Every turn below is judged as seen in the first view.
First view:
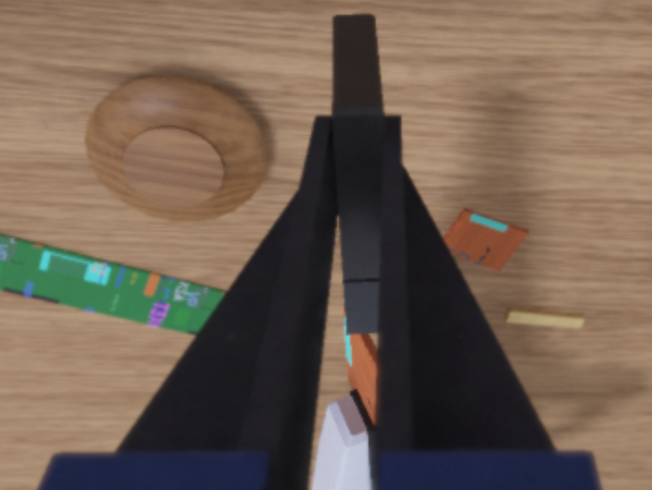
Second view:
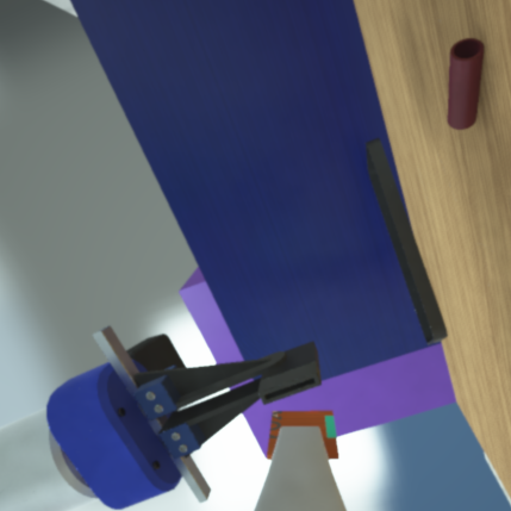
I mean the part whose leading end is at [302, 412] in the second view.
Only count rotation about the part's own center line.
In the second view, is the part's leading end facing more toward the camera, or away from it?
away
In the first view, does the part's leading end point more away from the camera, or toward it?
toward
